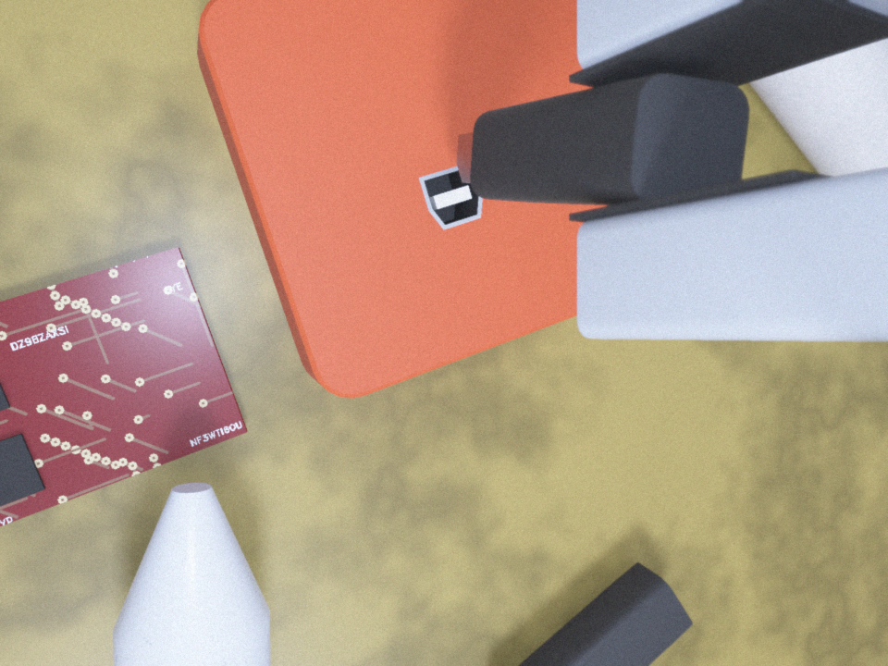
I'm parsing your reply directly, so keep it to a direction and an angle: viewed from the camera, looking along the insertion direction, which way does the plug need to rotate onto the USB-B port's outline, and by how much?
counterclockwise 20°

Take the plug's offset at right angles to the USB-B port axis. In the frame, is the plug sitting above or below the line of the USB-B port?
Above

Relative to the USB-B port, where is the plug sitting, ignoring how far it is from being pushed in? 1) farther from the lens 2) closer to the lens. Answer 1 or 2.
1

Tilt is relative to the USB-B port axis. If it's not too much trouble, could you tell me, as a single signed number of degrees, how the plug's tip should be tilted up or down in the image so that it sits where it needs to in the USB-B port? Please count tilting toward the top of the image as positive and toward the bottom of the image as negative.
-6°
